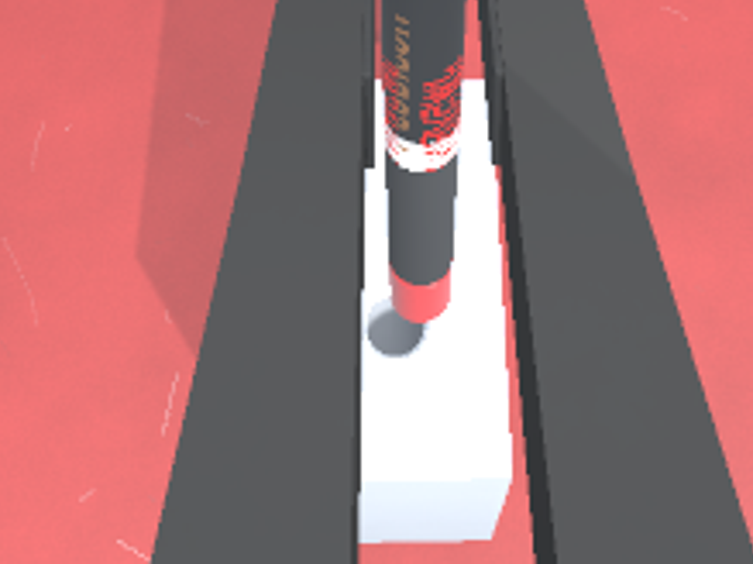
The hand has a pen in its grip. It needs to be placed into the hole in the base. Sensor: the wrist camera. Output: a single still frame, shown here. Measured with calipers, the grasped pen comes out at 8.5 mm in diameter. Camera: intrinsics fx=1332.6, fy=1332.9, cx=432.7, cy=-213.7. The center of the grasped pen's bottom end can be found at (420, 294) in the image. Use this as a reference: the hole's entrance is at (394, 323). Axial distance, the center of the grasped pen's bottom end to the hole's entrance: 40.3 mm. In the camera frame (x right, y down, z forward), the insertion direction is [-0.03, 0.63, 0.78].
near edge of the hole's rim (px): (393, 354)
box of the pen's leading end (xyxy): [397, 271, 443, 318]
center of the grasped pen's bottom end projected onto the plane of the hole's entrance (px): (414, 376)
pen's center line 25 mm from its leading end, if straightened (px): (425, 227)
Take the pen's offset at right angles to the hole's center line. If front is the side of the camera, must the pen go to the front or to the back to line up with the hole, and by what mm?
To the back, 8.1 mm.
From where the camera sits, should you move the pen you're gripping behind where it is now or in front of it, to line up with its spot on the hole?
Behind
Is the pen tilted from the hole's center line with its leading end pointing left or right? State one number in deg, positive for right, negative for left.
+1.3
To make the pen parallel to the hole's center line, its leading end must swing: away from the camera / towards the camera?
away
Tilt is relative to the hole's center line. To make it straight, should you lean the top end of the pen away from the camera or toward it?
toward
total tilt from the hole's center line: 3.6°
